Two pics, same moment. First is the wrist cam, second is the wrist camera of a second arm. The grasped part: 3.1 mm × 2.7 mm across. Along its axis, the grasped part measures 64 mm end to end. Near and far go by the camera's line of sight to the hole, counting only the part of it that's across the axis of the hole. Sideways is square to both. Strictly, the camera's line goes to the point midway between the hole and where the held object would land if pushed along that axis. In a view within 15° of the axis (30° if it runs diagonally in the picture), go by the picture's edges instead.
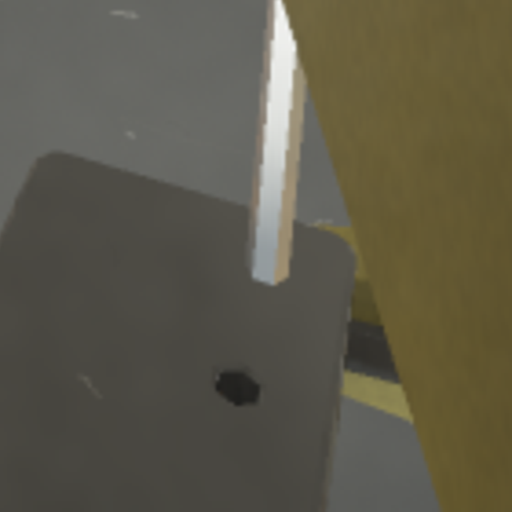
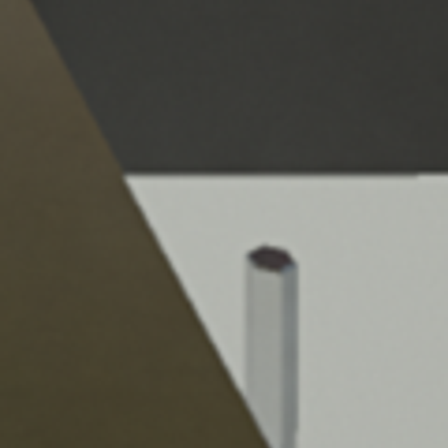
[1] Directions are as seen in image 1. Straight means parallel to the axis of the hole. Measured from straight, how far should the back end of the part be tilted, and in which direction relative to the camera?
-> 2°, away from the camera
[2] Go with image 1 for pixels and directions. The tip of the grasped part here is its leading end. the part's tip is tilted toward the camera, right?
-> no
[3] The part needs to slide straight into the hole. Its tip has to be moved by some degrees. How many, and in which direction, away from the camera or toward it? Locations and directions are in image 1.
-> 2 degrees, toward the camera.
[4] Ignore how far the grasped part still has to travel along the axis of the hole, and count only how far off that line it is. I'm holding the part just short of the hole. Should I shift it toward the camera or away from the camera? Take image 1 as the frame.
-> I should shift it toward the camera.
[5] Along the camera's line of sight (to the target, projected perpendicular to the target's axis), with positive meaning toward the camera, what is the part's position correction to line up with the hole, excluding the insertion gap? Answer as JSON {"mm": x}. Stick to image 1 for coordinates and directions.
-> {"mm": 3}
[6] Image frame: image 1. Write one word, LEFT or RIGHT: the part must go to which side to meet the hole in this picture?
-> LEFT
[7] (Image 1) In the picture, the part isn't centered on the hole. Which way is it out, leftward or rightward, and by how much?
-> Rightward, 1 mm
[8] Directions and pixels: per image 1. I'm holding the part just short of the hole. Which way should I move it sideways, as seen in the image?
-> Left.
